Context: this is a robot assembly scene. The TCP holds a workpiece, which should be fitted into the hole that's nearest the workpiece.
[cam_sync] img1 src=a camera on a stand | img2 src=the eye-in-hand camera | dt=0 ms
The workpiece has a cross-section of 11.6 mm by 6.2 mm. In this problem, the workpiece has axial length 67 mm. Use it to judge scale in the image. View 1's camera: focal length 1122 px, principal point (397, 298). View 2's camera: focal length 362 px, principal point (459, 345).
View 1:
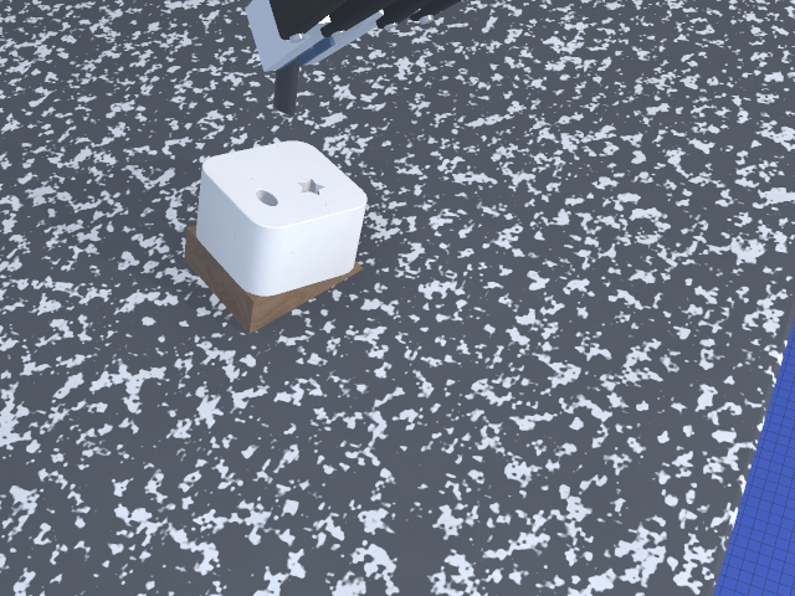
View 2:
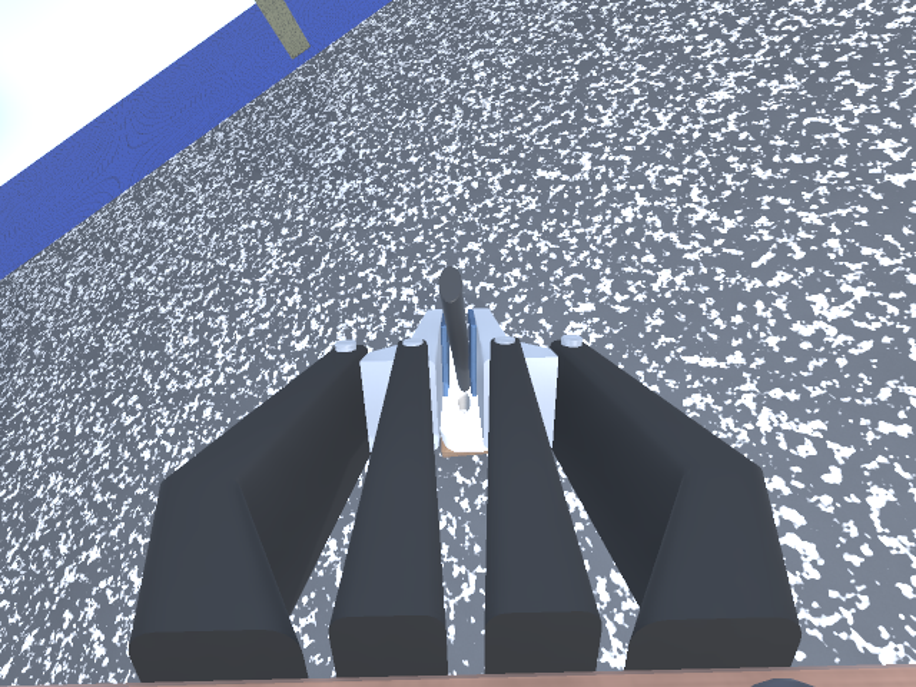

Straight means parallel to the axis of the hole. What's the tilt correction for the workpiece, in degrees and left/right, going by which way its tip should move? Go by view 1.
2.8° left

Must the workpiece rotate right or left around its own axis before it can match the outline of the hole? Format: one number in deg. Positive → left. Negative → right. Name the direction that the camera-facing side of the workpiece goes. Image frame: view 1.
-0.3

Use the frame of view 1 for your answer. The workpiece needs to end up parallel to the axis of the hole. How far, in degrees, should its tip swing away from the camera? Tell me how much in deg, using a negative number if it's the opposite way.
-1.9

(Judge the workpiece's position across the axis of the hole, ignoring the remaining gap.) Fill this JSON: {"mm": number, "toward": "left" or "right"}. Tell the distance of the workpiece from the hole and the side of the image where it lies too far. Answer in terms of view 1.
{"mm": 1.9, "toward": "right"}
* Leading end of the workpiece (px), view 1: (284, 107)
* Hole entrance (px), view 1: (266, 197)
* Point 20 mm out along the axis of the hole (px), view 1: (272, 153)
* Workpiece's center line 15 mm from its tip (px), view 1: (287, 70)
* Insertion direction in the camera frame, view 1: [-0.18, 0.78, 0.60]
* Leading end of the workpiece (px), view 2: (464, 379)
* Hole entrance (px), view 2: (464, 402)
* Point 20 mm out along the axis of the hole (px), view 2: (464, 389)
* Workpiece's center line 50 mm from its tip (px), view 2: (455, 317)
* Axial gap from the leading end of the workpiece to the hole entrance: 41.5 mm
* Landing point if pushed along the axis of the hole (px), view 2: (464, 408)
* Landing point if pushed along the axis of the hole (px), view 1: (271, 202)

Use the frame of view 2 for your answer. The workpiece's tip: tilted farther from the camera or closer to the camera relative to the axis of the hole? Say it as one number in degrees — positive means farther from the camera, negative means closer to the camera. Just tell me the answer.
0.0
